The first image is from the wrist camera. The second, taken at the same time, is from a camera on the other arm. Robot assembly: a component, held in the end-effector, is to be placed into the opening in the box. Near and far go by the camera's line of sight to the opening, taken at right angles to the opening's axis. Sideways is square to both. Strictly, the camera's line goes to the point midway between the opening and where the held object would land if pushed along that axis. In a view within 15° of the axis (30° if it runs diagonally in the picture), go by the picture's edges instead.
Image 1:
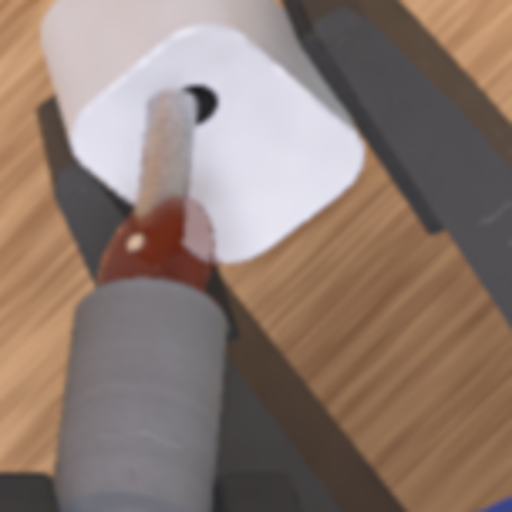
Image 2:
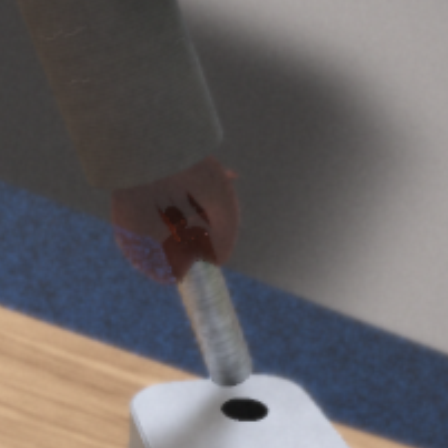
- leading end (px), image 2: [232, 374]
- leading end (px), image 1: [172, 103]
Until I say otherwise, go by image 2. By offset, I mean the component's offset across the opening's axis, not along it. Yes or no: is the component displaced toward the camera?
No
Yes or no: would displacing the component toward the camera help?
Yes
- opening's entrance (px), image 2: [244, 409]
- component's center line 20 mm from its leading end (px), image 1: [150, 306]
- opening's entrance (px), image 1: [193, 105]
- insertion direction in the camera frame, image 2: [-0.01, 0.95, 0.32]
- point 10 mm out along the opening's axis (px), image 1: [220, 178]
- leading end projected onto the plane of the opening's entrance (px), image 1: [166, 89]
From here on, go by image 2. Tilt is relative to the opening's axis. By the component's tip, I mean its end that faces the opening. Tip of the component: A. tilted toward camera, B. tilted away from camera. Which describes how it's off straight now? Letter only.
B
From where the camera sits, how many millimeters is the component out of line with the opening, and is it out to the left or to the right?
1.3 mm, to the left
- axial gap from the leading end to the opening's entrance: 2.1 mm
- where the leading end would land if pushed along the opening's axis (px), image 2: [231, 394]
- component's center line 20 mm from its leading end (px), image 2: [161, 173]
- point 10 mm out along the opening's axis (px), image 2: [253, 304]
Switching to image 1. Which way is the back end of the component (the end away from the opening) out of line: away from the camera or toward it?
Away from the camera
